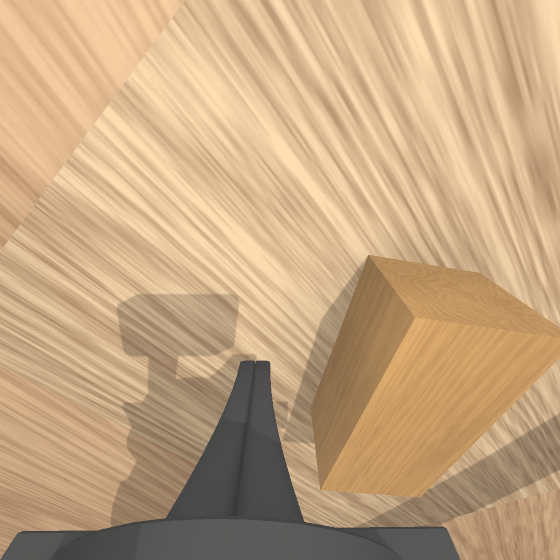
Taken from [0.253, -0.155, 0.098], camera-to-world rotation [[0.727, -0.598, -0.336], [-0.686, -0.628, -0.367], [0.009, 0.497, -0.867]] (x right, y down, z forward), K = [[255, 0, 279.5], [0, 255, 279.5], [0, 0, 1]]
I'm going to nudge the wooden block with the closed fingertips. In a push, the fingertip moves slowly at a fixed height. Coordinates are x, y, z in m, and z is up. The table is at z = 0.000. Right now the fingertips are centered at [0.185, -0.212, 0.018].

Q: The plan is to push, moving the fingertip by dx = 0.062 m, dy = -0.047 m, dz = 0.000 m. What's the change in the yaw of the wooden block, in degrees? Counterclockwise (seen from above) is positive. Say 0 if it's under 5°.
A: -38
